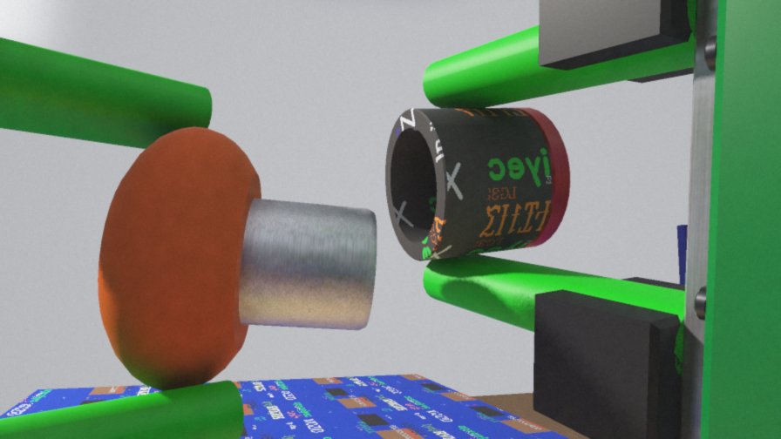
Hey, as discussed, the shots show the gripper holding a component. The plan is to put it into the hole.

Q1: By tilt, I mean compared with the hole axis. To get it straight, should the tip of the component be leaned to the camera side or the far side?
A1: Lean it 11° to the far side.
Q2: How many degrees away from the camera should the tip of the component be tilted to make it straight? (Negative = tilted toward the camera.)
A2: 11°
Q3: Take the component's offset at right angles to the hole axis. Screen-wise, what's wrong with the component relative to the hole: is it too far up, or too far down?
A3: It's too far down on the screen.
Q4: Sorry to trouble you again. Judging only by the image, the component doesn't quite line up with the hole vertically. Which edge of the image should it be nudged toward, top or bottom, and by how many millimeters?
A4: Top, 19.4 mm
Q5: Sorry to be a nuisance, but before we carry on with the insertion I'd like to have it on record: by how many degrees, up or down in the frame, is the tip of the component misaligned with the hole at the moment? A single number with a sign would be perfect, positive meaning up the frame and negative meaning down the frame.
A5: -10°
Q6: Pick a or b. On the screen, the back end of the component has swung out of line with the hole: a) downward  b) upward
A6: b
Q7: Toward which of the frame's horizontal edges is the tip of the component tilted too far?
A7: Toward the bottom edge
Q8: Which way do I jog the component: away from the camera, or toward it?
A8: away
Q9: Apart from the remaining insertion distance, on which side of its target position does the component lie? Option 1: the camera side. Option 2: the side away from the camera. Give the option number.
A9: 1
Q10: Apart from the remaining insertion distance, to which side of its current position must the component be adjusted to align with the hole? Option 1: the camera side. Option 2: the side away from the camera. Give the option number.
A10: 2
